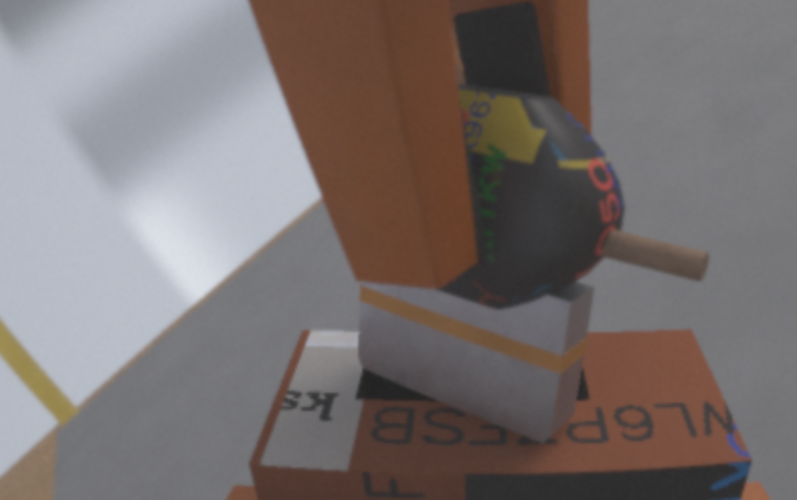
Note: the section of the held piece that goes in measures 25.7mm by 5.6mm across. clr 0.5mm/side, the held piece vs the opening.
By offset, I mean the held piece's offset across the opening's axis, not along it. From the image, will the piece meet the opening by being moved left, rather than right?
No
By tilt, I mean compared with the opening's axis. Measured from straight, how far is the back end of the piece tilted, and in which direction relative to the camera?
8°, away from the camera
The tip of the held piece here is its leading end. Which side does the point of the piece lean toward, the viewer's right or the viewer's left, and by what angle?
The viewer's left, 6°
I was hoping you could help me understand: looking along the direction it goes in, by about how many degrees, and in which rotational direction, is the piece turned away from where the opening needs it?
33° clockwise
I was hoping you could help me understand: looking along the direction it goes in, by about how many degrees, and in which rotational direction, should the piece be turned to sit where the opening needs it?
33° counterclockwise
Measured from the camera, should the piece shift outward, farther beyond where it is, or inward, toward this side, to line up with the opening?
Outward
